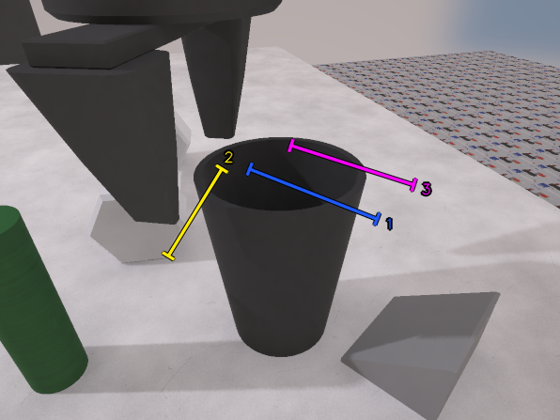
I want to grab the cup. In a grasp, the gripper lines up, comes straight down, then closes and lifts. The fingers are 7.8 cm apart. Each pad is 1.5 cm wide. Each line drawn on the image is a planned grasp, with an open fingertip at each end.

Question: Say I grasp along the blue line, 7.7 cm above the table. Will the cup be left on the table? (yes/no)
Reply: no
